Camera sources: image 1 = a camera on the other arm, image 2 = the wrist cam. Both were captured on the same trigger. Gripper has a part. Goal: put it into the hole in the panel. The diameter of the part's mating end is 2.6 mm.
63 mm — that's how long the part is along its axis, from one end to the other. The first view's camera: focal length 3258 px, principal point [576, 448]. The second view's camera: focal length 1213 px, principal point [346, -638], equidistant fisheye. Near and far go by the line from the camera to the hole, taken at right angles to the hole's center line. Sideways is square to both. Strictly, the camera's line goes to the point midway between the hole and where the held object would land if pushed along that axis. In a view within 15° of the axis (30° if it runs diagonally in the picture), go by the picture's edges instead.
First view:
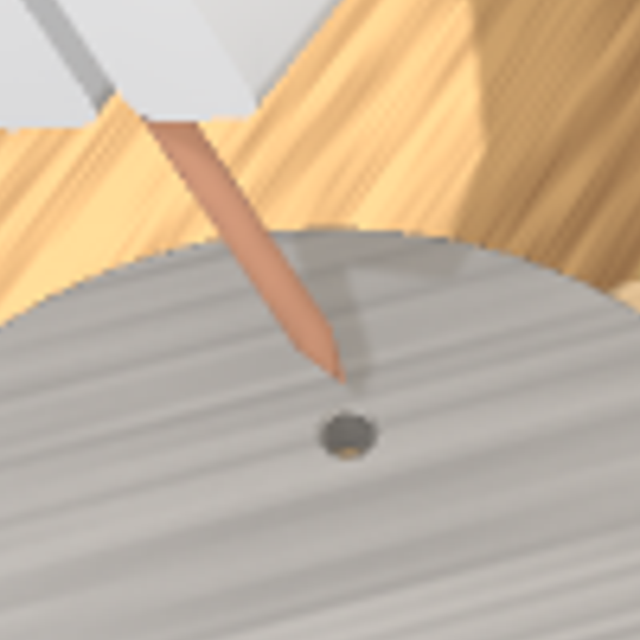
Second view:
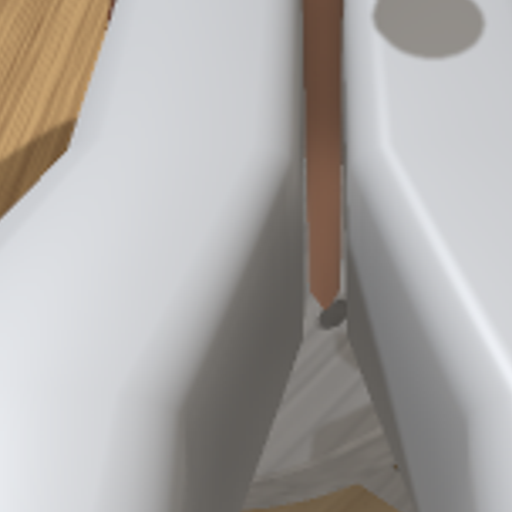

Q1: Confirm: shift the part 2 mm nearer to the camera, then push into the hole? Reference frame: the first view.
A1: No. Swing the part's tail end 24° to the right and 23° nearer to the camera, pivoting on its tip. Then make that move, and slide it straight in.
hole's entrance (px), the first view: [347, 432]
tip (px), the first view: [342, 380]
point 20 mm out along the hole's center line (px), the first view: [335, 263]
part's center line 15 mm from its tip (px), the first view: [225, 205]
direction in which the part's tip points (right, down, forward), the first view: [0.42, 0.68, 0.60]
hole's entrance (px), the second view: [332, 311]
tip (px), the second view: [325, 308]
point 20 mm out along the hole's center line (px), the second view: [197, 187]
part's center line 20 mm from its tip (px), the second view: [323, 180]
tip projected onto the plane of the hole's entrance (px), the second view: [342, 323]
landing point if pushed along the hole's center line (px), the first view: [343, 402]
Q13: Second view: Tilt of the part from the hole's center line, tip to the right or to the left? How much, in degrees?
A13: 21° left
